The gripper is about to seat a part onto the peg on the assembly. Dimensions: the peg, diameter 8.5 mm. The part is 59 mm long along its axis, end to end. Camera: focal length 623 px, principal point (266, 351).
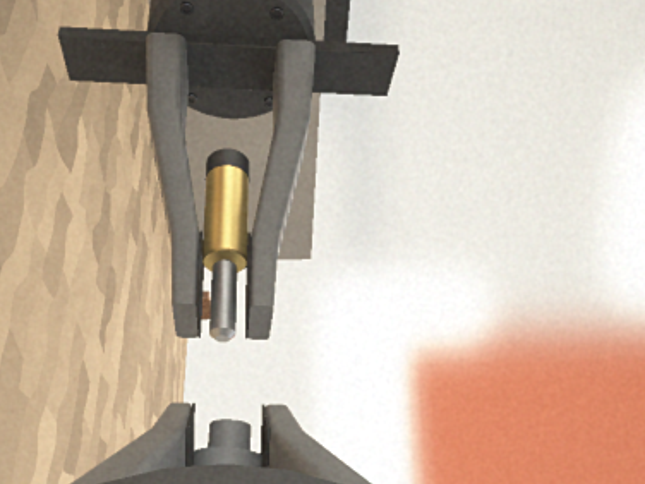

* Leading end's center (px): (230, 424)
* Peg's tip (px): (222, 339)
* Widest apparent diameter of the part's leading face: 42 px
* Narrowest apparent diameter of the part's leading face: 11 px
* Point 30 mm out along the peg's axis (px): (219, 430)
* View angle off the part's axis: 75.1 degrees
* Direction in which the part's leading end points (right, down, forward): [0.05, -0.93, 0.37]
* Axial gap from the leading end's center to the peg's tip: 27.2 mm
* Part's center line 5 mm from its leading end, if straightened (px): (230, 440)
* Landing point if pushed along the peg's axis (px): (232, 343)
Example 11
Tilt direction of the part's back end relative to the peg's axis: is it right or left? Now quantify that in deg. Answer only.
Left, 3.0 degrees
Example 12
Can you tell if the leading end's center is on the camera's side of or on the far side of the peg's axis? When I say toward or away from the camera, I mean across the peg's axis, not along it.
Far side
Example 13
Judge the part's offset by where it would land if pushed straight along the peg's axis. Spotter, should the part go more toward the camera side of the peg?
Yes
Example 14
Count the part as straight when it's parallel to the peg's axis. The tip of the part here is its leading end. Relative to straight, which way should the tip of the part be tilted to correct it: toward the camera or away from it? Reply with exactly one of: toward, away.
away
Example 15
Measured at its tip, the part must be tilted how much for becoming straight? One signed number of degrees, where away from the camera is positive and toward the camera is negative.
+4.9°
